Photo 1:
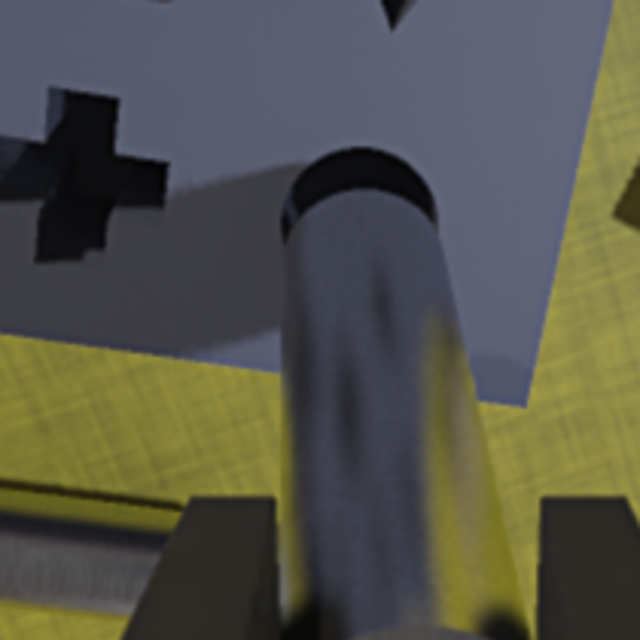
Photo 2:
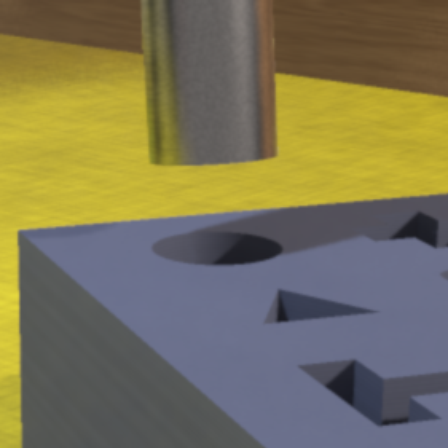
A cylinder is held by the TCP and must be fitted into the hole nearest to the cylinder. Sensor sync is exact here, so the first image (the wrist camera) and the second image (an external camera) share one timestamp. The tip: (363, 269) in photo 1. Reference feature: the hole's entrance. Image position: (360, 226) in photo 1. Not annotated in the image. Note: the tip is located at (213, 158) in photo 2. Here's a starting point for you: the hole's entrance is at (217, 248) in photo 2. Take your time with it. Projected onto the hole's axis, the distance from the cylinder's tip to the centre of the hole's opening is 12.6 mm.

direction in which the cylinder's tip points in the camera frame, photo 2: [0.07, 0.98, 0.21]
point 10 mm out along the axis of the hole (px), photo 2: (218, 179)
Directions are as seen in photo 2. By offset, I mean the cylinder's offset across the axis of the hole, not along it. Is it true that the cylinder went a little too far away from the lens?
Yes
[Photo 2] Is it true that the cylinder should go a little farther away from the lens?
No
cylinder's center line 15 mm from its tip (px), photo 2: (208, 51)
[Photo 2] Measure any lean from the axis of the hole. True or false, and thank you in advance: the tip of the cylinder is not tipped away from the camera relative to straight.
True
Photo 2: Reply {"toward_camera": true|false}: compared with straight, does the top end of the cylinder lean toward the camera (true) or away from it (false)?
{"toward_camera": false}
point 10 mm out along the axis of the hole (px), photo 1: (364, 247)
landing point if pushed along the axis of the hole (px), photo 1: (358, 241)
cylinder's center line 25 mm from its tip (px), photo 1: (374, 368)
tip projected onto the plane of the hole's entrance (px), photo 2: (211, 244)
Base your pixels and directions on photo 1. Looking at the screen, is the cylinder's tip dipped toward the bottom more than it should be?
No
